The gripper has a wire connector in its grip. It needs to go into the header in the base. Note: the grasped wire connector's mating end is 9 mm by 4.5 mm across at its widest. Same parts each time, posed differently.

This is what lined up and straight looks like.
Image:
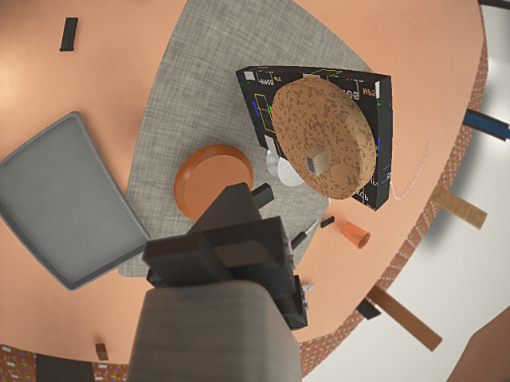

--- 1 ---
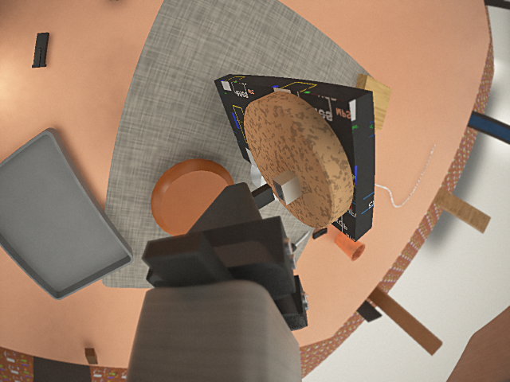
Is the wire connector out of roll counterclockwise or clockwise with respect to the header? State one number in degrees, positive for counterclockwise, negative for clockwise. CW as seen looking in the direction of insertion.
-2

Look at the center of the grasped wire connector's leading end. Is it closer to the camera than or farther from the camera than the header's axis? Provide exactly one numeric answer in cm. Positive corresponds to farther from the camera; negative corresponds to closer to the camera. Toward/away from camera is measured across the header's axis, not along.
0.41

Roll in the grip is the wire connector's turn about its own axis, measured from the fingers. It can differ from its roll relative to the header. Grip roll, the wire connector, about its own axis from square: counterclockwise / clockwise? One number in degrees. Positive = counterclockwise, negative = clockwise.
-2

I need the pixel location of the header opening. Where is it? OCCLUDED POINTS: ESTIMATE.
(279, 192)

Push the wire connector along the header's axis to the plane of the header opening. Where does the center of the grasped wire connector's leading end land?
(274, 189)

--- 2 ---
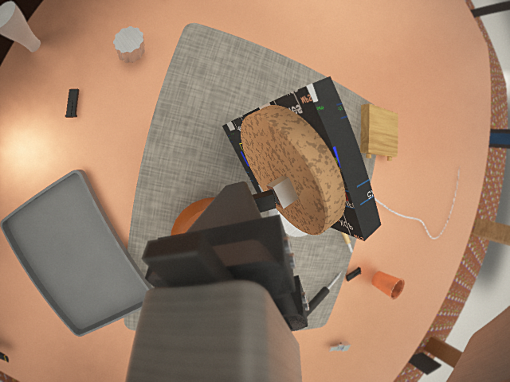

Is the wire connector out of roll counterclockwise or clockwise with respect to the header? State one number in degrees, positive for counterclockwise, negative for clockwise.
-21

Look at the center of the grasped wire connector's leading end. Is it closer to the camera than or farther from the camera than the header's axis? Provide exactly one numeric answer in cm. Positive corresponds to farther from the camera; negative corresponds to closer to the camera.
-0.15

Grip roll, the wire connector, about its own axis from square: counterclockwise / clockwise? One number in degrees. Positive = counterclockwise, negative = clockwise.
1

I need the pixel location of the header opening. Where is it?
(274, 197)

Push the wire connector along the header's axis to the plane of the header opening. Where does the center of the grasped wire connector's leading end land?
(276, 197)

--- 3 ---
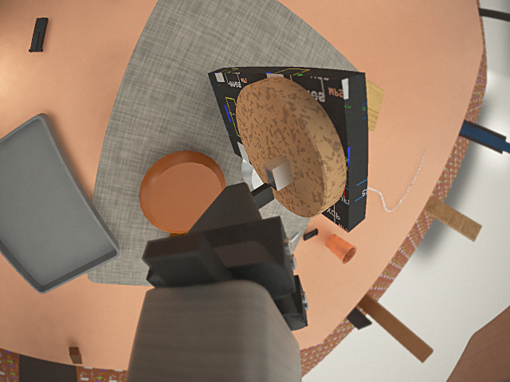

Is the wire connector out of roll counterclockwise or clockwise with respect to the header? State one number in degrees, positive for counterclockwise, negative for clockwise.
0

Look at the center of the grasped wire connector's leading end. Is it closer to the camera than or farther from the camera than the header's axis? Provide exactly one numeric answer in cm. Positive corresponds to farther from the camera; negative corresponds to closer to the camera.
0.78

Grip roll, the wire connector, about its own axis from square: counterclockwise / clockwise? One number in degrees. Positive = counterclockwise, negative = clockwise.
0

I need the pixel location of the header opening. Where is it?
(270, 177)

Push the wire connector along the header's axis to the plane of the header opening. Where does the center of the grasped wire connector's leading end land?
(271, 190)
